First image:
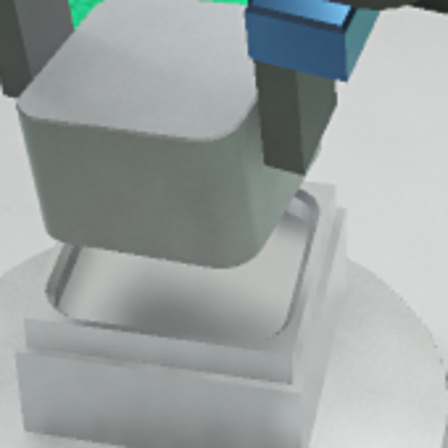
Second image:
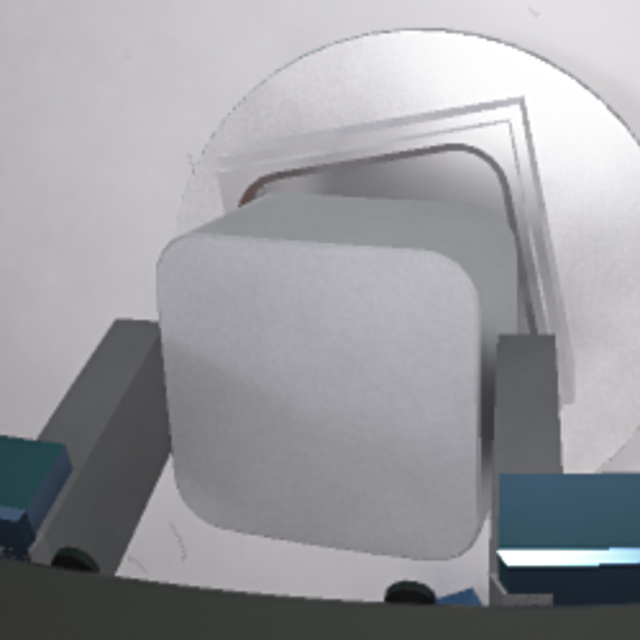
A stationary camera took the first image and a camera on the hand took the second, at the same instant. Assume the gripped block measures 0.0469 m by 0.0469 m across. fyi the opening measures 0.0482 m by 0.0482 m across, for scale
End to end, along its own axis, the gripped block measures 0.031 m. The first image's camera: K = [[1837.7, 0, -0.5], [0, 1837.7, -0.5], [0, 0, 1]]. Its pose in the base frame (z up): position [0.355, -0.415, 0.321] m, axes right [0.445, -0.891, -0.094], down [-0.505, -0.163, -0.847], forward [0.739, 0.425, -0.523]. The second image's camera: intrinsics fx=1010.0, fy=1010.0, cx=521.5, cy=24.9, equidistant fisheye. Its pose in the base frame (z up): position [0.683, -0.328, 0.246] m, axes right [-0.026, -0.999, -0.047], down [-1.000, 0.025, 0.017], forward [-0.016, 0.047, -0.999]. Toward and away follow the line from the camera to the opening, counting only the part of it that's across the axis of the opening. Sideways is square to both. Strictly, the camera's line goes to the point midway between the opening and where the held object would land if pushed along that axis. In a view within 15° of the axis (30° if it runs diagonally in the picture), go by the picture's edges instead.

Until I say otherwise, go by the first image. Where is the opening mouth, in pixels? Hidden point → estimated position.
[185, 248]
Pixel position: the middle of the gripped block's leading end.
[184, 186]
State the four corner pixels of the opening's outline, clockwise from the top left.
[103, 167], [318, 192], [278, 341], [43, 308]
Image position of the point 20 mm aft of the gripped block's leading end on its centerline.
[169, 105]
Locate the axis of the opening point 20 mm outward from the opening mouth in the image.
[181, 172]
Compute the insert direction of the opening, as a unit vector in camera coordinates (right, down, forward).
[0.09, 0.85, 0.52]
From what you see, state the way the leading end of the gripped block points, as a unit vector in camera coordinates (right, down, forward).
[0.20, 0.85, 0.48]
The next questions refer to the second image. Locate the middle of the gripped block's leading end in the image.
[376, 335]
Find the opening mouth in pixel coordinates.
[387, 295]
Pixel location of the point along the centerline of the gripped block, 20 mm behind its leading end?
[336, 378]
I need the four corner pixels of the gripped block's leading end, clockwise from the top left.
[243, 192], [514, 207], [513, 470], [258, 441]
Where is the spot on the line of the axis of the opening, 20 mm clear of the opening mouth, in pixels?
[365, 329]
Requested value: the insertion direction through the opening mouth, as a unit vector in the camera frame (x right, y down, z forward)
[0.05, -0.02, 1.00]
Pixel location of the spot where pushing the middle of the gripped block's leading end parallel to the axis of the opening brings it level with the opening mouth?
[394, 304]
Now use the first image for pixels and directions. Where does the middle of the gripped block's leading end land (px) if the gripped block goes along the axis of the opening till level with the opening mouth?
[187, 254]
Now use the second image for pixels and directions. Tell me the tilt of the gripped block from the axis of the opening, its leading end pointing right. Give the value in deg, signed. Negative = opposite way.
5
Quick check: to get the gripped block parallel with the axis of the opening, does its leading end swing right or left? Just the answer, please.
Left
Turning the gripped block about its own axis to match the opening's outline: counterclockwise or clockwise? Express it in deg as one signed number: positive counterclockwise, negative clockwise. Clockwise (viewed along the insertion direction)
11
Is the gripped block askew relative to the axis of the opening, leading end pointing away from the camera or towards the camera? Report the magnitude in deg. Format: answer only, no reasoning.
4° towards
